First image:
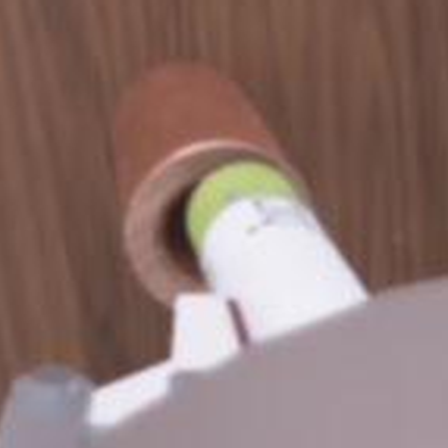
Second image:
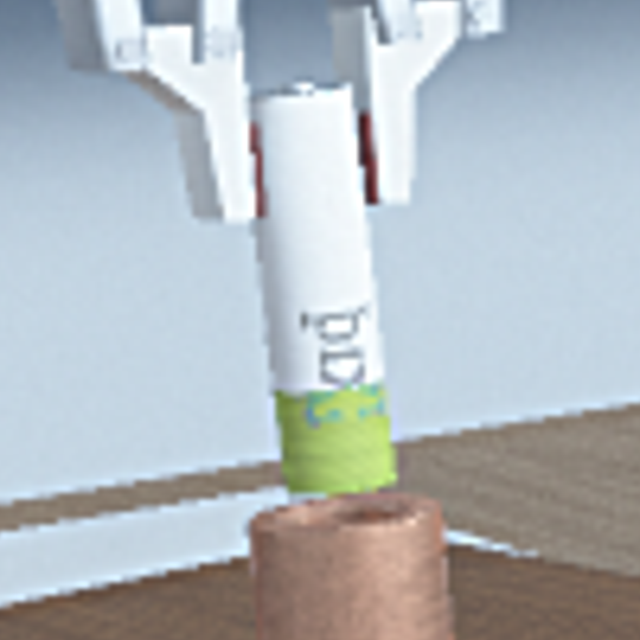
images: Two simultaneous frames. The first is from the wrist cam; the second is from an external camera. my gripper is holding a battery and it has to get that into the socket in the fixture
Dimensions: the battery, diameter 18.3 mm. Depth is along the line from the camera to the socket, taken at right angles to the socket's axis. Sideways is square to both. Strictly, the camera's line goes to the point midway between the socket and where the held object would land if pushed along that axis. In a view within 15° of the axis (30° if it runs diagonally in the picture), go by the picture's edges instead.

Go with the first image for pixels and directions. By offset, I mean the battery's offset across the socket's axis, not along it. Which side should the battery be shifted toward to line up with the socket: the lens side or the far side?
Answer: the far side
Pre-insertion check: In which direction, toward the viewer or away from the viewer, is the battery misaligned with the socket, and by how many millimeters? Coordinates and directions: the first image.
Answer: Toward the viewer, 3.7 mm
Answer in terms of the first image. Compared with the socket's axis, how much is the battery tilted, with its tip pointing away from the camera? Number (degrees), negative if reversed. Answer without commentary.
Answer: -1
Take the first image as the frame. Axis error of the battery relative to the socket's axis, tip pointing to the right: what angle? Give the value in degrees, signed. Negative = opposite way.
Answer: -1
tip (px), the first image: (243, 216)
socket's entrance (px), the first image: (222, 235)
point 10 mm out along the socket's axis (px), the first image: (230, 256)
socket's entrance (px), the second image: (344, 511)
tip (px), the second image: (340, 486)
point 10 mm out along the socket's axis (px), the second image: (338, 452)
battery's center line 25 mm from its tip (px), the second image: (322, 335)
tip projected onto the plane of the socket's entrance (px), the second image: (343, 518)
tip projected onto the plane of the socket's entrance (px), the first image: (239, 206)
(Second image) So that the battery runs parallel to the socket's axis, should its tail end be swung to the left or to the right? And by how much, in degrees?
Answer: 2° right
